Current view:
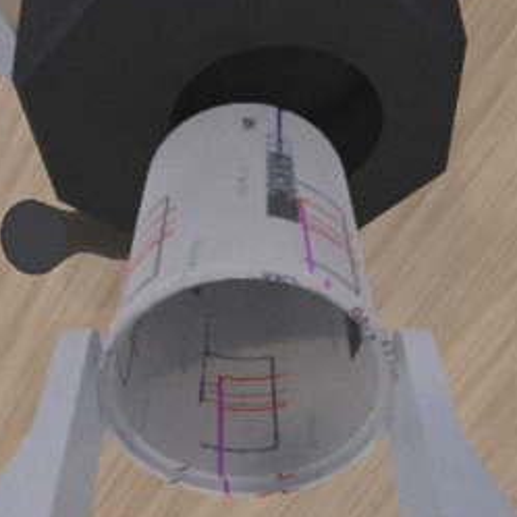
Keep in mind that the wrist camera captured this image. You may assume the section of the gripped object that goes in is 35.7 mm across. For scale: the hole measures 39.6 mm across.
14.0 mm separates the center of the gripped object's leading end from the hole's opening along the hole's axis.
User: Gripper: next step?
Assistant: Swing the gripped object's tail end 19 deg further from the camera, pivoting on its leading end. Move the gripped object 6.2 mm to the right and 1.7 mm nearer to the camera. Then slide it straight in.
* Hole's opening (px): [276, 129]
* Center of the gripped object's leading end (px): [246, 196]
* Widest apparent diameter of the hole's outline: 214 px
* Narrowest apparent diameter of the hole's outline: 153 px
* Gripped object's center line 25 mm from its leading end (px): [246, 278]
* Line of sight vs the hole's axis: 46 deg
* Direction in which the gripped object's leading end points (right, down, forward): [0.00, -0.66, 0.75]
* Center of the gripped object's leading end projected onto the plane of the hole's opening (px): [243, 138]
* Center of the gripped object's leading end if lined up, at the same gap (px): [280, 188]
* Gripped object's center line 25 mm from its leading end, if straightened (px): [251, 313]
